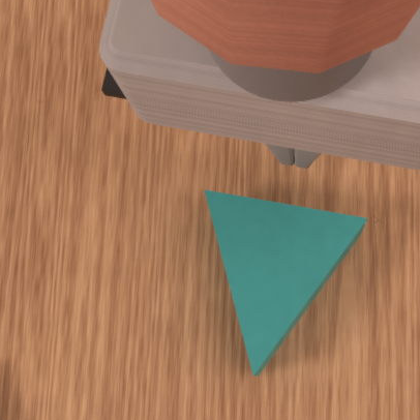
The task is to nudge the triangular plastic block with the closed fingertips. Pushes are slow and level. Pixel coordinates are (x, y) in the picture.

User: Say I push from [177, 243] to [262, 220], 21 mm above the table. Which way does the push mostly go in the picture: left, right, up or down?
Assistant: right

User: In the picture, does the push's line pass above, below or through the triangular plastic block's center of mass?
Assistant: Above it

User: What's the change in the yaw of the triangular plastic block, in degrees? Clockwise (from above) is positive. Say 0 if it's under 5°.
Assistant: 36
